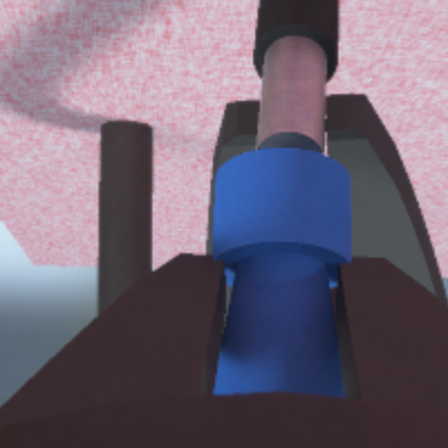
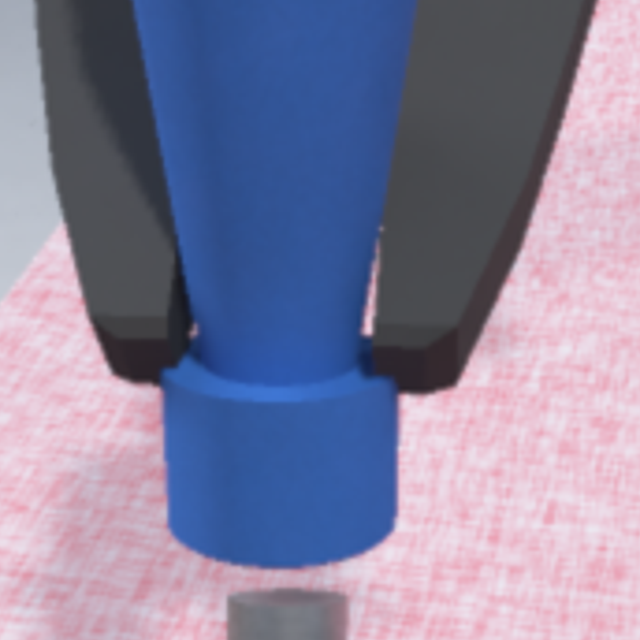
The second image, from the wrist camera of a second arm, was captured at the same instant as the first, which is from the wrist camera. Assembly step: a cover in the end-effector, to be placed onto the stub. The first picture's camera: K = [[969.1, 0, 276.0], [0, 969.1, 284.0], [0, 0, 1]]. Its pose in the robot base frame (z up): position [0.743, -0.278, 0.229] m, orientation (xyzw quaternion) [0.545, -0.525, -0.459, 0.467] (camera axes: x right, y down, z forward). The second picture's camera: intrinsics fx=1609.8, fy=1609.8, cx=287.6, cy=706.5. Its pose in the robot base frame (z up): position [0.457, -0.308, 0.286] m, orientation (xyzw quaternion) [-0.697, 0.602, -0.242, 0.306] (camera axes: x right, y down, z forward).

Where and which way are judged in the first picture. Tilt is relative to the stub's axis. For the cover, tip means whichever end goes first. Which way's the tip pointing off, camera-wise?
Toward the camera.

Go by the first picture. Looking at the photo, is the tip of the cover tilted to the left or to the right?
To the left.

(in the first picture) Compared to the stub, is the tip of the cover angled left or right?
Left.

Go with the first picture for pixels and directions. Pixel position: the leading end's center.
(283, 180)

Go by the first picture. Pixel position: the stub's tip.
(289, 158)

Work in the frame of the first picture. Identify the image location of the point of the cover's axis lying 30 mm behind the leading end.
(280, 348)

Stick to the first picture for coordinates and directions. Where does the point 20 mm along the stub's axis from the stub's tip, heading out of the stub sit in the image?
(284, 241)

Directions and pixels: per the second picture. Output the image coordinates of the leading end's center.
(282, 520)

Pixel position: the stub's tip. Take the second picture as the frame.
(288, 597)

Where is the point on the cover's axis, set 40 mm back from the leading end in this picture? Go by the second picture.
(276, 98)

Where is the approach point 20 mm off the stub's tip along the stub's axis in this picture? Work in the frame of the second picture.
(288, 392)

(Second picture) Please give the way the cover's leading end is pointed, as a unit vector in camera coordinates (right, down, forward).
[0.01, 0.86, 0.51]

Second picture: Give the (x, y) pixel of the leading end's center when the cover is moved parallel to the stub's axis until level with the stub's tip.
(282, 594)

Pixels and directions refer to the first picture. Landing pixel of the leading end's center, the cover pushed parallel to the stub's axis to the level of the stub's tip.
(285, 150)
